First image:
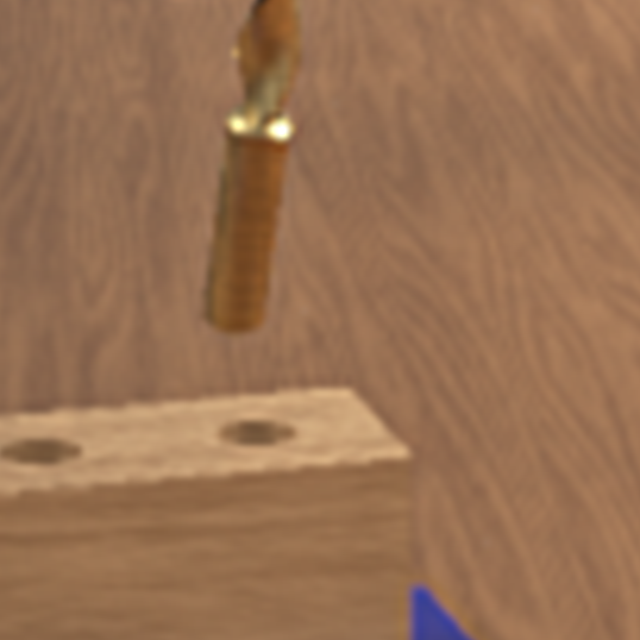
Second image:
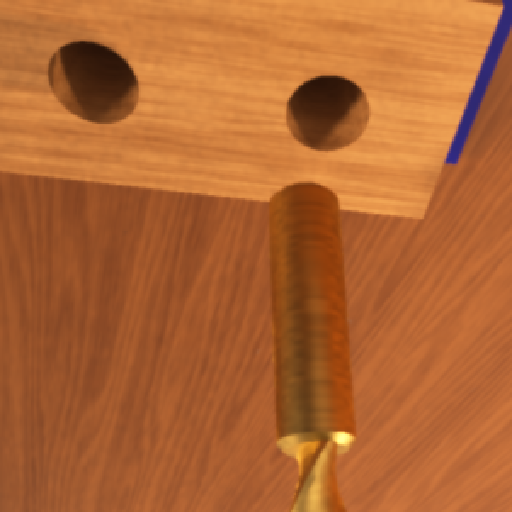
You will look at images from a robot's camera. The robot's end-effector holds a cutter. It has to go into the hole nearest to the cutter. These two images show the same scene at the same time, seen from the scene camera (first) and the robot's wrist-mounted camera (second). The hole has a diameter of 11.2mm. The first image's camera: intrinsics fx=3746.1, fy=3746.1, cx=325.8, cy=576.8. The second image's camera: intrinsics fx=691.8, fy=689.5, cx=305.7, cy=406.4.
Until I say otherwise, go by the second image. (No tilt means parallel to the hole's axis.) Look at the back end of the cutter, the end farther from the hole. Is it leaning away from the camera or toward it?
Away
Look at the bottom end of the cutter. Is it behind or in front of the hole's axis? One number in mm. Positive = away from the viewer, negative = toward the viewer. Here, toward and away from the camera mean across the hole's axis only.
0.2
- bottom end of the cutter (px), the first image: [232, 322]
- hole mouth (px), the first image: [256, 432]
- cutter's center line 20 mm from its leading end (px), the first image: [250, 191]
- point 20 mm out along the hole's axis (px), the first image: [254, 291]
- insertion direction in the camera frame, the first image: [0.00, 0.94, 0.34]
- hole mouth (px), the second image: [327, 115]
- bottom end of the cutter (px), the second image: [303, 199]
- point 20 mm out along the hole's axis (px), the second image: [333, 218]
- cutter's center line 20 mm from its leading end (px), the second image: [311, 353]
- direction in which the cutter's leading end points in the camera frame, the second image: [-0.05, -0.95, 0.32]
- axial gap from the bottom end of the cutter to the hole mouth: 16.2 mm
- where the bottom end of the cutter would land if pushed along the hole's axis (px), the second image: [301, 118]
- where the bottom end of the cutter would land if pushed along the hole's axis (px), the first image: [234, 437]
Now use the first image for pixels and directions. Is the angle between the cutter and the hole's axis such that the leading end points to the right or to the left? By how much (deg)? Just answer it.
7 deg left
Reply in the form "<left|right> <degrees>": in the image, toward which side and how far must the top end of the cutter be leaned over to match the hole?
left 7
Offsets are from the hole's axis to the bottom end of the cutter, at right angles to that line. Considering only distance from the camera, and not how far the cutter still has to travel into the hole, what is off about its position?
It is too close to the camera
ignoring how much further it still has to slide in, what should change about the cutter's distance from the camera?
make it farther
